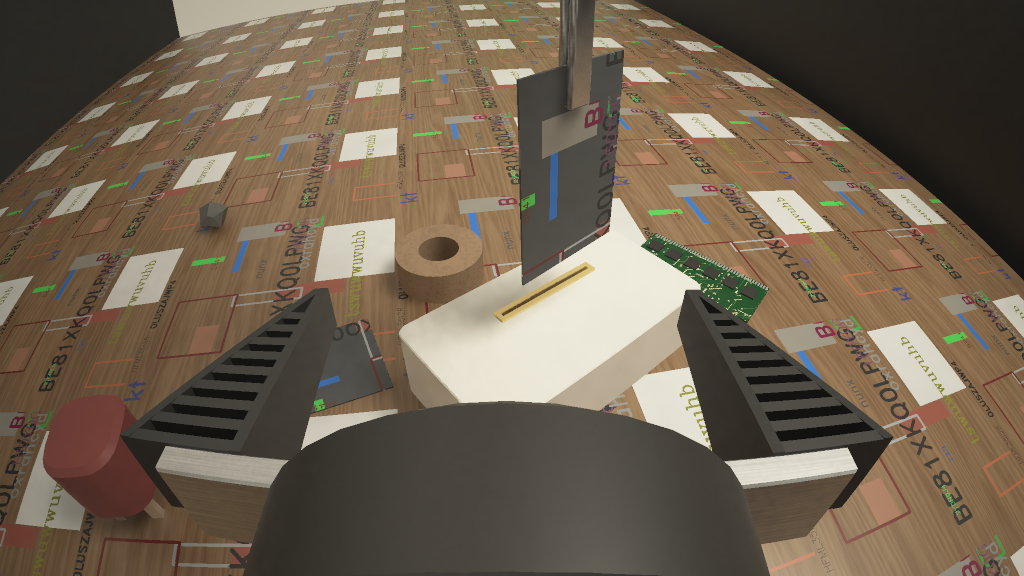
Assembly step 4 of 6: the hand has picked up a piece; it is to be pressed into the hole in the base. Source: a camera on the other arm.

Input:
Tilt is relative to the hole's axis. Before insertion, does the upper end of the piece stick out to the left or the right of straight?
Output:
left
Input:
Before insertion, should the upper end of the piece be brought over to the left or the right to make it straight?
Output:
right
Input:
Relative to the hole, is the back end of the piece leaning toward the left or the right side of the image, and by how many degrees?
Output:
Toward the left side, 1.7 degrees
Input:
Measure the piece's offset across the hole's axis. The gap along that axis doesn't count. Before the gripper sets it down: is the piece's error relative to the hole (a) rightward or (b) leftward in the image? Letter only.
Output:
a
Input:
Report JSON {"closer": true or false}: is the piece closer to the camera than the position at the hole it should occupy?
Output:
{"closer": true}
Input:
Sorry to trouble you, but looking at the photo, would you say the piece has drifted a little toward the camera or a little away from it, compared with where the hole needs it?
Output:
toward
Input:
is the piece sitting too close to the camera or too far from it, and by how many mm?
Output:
too close to the camera, 9 mm
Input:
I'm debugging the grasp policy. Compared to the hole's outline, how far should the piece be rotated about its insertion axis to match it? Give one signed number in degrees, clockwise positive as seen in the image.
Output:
2.4°
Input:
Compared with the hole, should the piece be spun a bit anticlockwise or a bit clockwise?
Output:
clockwise
